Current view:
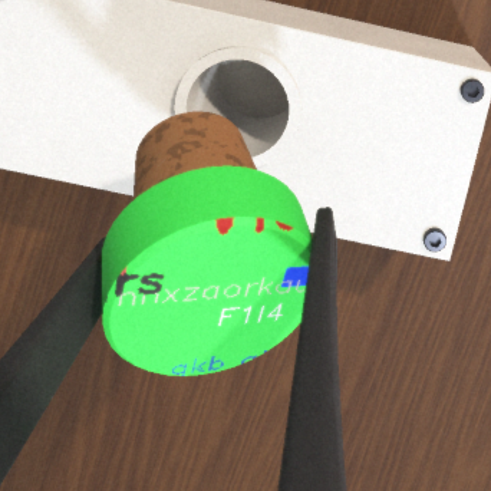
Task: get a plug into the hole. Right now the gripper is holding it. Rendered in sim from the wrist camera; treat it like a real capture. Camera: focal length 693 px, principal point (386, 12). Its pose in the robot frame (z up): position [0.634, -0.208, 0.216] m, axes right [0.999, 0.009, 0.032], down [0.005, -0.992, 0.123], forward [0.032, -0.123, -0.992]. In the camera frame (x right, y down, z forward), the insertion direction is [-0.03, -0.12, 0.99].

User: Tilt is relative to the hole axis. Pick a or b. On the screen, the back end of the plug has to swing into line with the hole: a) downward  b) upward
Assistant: b
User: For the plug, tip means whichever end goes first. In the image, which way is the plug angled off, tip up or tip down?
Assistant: Tip up
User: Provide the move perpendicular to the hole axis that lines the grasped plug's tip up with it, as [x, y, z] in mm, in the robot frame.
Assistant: [4.5, 1.9, 0.0]
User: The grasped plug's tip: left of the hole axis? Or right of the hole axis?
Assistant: left
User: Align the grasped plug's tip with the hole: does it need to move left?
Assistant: no
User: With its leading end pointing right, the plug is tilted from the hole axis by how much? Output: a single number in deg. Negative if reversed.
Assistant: -19
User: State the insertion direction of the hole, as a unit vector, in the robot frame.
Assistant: [0.00, 0.00, -1.00]
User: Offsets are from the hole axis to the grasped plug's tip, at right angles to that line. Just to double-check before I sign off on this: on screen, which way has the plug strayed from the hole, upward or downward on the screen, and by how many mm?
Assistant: Downward, 1.8 mm
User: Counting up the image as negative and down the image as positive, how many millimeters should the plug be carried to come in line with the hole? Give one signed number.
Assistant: -1.8 mm
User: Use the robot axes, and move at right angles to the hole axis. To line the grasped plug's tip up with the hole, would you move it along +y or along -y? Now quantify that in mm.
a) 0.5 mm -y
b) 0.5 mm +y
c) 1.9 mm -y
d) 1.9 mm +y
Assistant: d
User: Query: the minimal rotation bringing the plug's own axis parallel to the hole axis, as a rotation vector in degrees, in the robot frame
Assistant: [-21, -19, 0]
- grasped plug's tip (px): (191, 155)
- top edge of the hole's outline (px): (236, 59)
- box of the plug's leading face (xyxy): [135, 111, 243, 196]
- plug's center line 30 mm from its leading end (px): (211, 261)
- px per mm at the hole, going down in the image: 3.9
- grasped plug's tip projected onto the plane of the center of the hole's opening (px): (220, 116)
